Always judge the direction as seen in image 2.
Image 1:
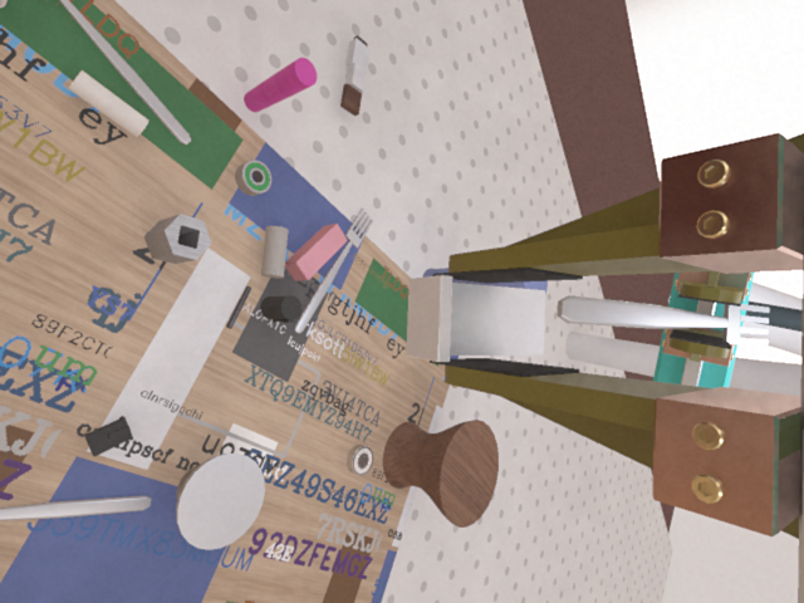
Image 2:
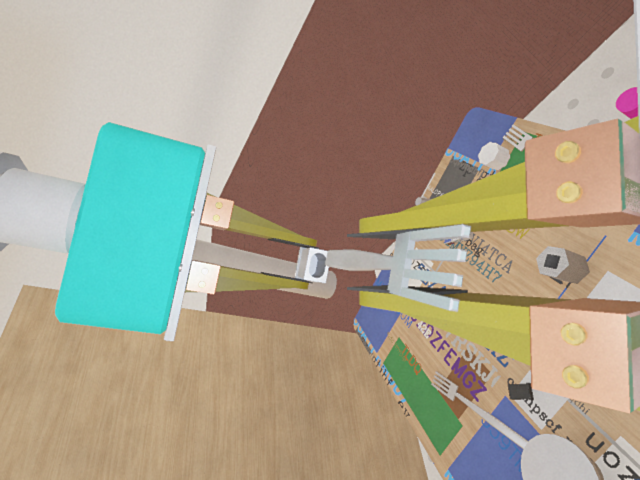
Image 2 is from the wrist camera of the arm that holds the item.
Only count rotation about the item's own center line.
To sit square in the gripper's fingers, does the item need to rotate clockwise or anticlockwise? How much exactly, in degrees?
Anticlockwise, 10.0°
